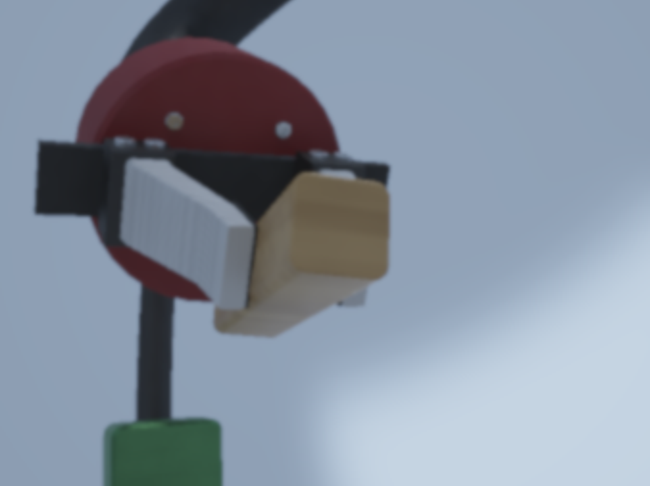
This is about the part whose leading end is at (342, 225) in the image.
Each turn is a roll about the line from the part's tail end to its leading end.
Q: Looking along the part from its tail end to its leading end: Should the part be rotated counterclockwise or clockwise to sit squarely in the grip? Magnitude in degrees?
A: 6.9 degrees clockwise

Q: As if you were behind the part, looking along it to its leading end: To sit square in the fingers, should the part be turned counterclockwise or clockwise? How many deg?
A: 6.9 degrees clockwise

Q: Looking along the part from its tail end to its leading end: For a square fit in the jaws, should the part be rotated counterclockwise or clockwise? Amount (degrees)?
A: 6.9 degrees clockwise
